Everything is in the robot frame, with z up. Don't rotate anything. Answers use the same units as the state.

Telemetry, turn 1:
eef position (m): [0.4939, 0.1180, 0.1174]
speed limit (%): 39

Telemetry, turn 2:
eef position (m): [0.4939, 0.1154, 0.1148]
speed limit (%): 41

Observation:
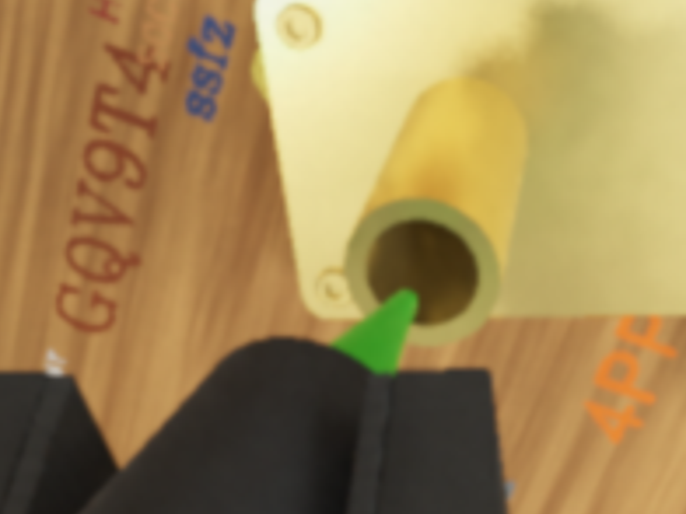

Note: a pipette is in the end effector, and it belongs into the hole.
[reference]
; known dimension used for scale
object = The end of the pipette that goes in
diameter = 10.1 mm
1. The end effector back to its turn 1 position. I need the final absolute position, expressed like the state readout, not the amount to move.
[0.4939, 0.1180, 0.1174]

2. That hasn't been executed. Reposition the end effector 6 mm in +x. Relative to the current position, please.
[0.0060, 0.0000, 0.0000]
